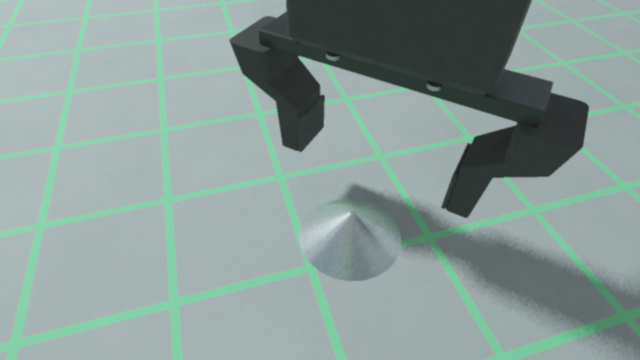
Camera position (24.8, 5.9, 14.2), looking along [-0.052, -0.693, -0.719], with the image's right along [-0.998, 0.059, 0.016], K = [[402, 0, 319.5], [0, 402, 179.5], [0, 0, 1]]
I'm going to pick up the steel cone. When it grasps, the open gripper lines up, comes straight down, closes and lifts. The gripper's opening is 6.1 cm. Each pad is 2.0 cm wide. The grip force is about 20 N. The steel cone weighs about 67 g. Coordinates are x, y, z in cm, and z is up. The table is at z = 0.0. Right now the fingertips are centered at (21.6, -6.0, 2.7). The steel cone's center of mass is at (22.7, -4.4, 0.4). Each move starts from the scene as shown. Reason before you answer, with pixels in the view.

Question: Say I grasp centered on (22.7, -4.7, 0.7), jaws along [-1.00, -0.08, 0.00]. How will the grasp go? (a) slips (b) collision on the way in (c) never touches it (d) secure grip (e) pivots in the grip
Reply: Open fingertips: (277, 225) and (418, 211)
Their height above the table: 0.7 cm
Way in: clear.
The fingers overlap it by 0.8 cm from their tips.
They meet a corner or a slope.
That's too steep for friction to hold.
Answer: a

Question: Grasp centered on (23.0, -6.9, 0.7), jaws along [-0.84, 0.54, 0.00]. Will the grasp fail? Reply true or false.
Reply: Open fingertips: (283, 159) and (400, 207)
Their height above the table: 0.7 cm
Way in: clear.
The fingers overlap it by 0.2 cm from their tips.
They only catch its edge, so the first finger pushes it aside.
Answer: true
